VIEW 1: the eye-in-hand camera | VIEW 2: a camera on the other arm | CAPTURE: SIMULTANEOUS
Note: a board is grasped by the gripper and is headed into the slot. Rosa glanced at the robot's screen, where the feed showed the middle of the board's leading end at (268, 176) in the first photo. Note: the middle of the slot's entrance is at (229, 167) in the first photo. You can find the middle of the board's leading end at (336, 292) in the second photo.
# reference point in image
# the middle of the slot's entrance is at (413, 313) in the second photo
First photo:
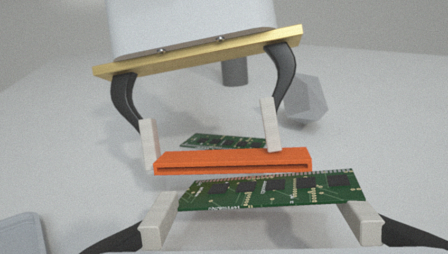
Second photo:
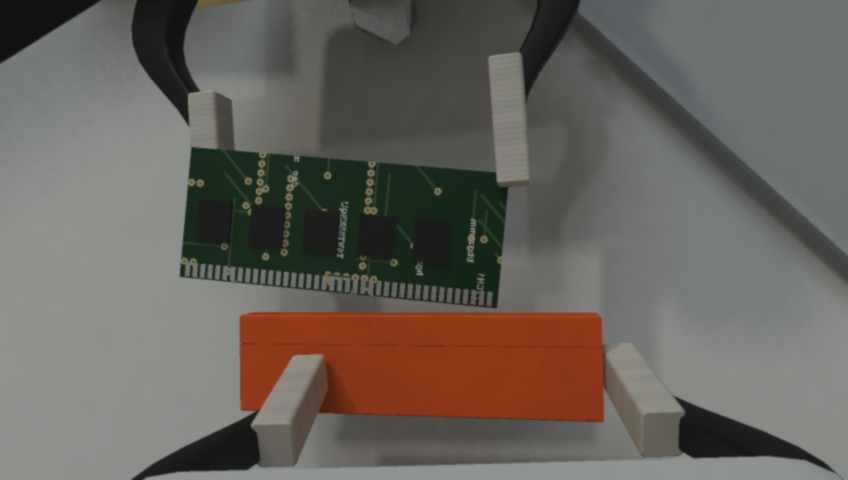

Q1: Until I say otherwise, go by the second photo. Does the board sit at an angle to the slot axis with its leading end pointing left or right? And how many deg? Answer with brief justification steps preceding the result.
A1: Leading end at (336, 292)
30 mm back along its center line: (346, 175)
If it were straight, that would be at (334, 175)
The difference has a component of 12.5 px right
At about 3.94 px/mm, that's 12.5 / 3.94 = 3.2 mm
Its tail end leans asin(3.2 / 30) = 6° that way, so its leading end points left
Answer: left, 6°
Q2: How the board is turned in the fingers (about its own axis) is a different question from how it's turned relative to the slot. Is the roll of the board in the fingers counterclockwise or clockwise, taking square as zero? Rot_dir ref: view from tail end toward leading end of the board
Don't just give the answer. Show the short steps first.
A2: Across its leading end, its midline runs from (187, 277) to (489, 307)
Square in the fingers, that would run from (195, 276) to (489, 309)
So it's rolled about 6° counterclockwise
Answer: counterclockwise
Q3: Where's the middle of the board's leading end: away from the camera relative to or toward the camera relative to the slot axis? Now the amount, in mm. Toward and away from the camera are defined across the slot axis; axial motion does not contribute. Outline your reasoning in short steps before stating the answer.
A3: The second photo: leading end at (336, 292), slot at (413, 313)
The first photo: leading end at (268, 176), slot at (229, 167)
Let g be the gap along the axis, d the offset away from the second photo's camera, and s the offset to the right in the second photo
s ≈ -19.2 mm
In the second photo it looks 5.8 mm out along the axis: 0.99 g + 0.11 d + 0.01 s = 5.8
In the first photo it looks -2.1 mm out along the axis: 0.36 g + 0.76 d + 0.53 s = -2.1
Solving: g = 5.1 mm, d = 8.2 mm
Answer: away, 8.2 mm
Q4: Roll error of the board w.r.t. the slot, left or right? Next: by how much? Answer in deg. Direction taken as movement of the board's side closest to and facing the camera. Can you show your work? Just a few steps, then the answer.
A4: Across its leading end, its midline runs from (187, 277) to (489, 307)
Matched to the slot, that would run from (195, 276) to (489, 309)
So it's rolled about 6° right
Answer: right, 6°
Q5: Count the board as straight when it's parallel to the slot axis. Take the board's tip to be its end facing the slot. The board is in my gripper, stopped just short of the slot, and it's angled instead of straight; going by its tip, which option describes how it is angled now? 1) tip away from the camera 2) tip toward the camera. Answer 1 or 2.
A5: 1
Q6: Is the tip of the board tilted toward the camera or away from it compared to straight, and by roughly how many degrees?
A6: Away from the camera, 2°
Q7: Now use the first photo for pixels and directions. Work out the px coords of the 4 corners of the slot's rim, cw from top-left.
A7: (158, 167), (306, 163), (306, 168), (158, 172)
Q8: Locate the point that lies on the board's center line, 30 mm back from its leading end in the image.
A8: (261, 201)
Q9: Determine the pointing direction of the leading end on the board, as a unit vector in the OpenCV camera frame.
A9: [0.24, -0.22, 0.95]
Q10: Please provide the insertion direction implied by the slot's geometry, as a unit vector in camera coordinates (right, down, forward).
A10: [0.13, -0.22, 0.97]
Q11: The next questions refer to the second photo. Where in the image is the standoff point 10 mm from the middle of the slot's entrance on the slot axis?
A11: (412, 272)
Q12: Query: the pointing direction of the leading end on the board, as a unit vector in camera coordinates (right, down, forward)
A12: [-0.09, 1.00, 0.00]
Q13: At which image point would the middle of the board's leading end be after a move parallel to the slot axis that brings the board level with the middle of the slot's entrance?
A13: (336, 312)
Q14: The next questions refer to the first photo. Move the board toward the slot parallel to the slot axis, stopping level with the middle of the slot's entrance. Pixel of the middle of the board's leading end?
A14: (268, 172)
